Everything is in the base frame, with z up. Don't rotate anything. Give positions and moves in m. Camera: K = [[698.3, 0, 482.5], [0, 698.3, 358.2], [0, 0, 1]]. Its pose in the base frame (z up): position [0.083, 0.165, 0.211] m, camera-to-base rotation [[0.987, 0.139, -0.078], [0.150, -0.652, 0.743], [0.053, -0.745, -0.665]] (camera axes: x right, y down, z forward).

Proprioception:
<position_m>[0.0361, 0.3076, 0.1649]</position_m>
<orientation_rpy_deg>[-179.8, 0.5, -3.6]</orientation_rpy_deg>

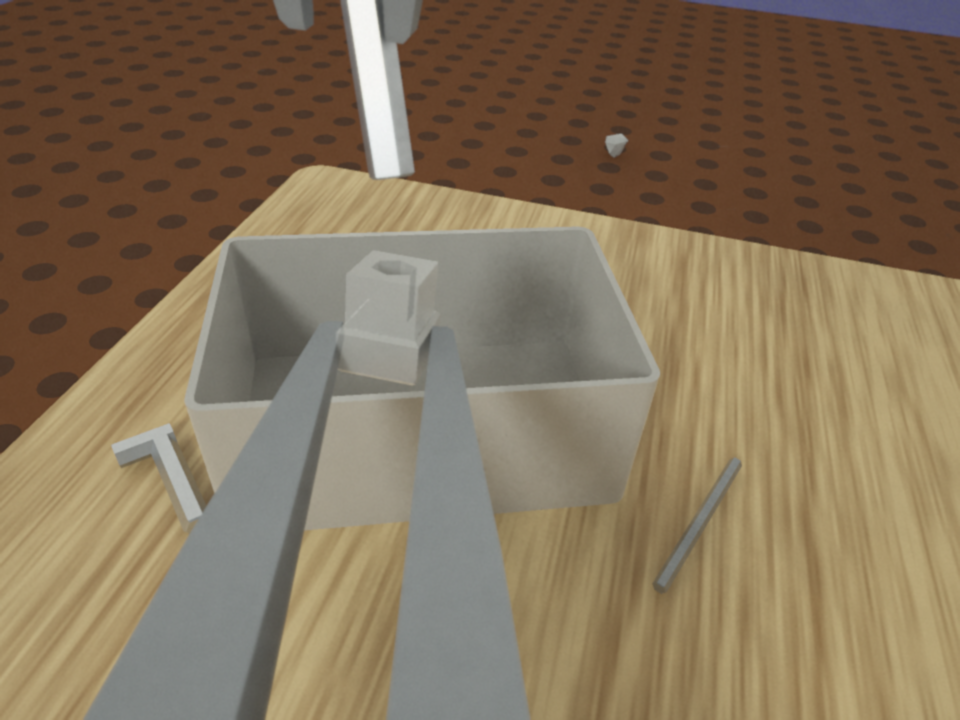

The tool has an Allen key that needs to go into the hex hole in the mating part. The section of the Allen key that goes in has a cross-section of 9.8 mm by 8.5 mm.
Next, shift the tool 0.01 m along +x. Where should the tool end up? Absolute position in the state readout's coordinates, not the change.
[0.0461, 0.3076, 0.1649]
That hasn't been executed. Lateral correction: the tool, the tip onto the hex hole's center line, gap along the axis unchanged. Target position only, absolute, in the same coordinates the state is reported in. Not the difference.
[0.0376, 0.3082, 0.1647]
